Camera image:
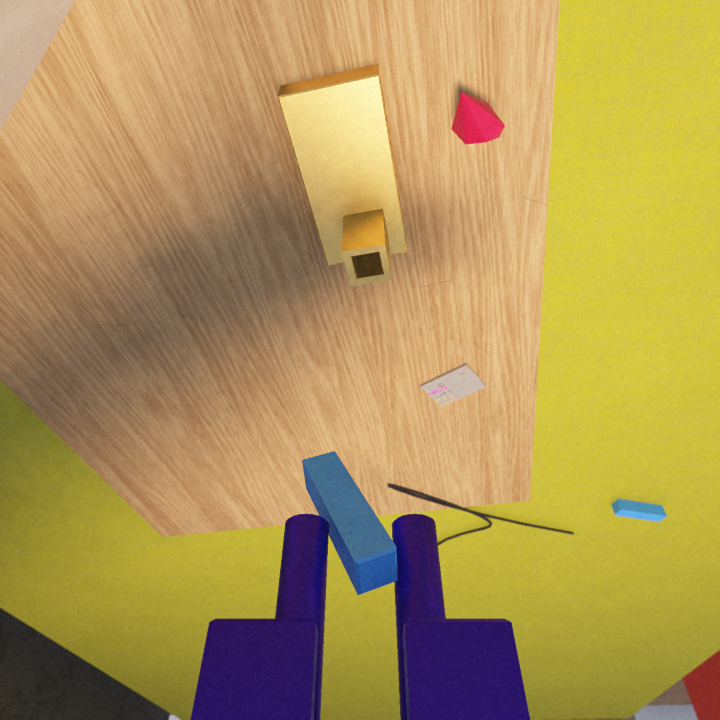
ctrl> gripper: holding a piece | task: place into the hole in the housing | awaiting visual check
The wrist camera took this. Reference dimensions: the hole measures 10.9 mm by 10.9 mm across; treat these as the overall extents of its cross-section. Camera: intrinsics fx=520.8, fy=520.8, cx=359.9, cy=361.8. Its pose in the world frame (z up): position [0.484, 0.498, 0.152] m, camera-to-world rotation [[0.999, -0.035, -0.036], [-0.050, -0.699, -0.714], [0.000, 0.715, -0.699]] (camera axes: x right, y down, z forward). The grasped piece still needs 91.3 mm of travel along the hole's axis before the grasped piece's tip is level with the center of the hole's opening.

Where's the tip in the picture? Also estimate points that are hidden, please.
(319,468)

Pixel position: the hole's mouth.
(367,266)

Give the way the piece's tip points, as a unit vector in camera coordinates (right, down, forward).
[-0.36, -0.35, 0.87]

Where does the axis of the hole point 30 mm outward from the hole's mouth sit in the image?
(368,315)

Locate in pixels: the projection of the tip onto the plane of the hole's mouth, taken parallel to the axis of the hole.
(332,274)

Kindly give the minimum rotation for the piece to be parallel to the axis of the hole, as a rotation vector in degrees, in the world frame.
[22, -23, 0]

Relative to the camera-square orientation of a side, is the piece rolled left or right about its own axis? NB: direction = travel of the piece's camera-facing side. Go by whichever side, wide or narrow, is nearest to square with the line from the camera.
Right

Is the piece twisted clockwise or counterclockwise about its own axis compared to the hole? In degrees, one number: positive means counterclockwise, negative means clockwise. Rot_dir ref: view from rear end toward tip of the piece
-11

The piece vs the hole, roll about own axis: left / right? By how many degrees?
Right, 11°

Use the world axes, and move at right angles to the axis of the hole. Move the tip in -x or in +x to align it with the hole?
+x

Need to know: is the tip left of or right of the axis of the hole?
Left

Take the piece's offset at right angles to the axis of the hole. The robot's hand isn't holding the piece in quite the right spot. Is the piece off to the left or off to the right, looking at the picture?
It's off to the left.

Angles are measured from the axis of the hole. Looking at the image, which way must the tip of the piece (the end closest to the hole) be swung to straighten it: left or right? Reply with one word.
right

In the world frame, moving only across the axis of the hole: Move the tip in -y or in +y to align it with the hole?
+y

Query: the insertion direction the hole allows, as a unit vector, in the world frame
[0.00, 0.00, -1.00]

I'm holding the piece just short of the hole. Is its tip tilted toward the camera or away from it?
Away from the camera.

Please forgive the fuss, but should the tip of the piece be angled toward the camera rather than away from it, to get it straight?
Yes

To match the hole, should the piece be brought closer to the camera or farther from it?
Closer

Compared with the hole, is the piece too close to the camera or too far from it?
Too far
